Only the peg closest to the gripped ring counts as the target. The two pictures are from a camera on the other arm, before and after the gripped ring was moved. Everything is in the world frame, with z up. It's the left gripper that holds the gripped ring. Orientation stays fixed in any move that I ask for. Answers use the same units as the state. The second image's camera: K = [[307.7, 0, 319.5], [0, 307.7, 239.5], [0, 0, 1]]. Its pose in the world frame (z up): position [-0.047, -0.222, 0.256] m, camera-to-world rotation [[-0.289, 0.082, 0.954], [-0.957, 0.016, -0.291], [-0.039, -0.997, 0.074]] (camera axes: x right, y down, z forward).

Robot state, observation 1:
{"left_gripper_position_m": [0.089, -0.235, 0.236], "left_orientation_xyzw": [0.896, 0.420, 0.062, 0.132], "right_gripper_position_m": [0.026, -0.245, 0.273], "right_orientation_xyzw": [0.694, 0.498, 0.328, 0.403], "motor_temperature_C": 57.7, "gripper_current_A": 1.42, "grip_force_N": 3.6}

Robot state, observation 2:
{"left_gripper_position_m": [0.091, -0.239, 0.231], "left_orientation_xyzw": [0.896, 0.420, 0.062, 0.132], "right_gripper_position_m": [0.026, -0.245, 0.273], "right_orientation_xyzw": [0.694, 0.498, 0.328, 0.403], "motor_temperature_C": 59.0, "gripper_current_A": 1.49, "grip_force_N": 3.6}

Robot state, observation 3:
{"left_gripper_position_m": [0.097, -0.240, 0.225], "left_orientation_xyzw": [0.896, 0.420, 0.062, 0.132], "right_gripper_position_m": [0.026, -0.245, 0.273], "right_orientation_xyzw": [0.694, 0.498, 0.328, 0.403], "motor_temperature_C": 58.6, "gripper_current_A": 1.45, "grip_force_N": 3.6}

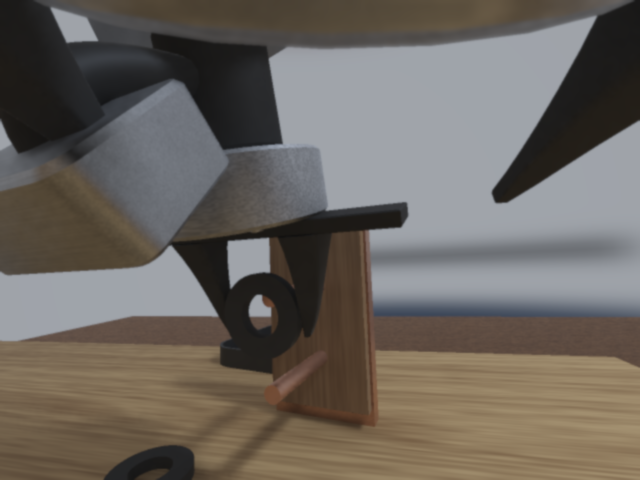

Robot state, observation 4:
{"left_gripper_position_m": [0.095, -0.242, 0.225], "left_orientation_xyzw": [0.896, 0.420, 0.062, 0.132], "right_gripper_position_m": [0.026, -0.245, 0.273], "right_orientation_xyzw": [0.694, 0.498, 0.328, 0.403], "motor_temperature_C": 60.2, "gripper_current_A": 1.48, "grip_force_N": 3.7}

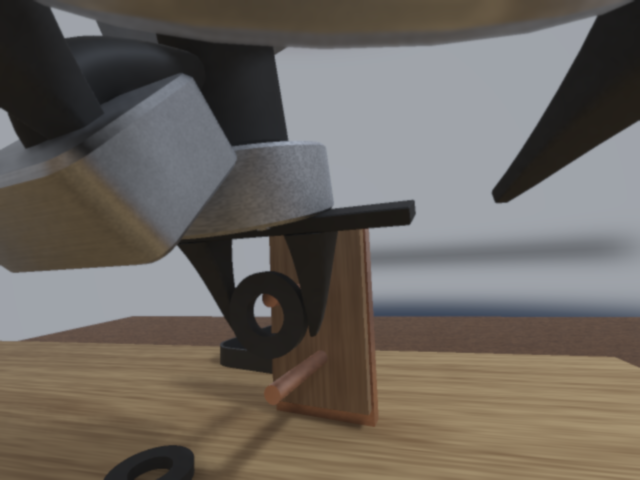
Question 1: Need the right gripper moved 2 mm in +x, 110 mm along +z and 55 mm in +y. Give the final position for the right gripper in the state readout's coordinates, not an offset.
[0.028, -0.190, 0.383]

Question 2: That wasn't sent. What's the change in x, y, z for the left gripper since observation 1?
[0.006, -0.007, -0.011]
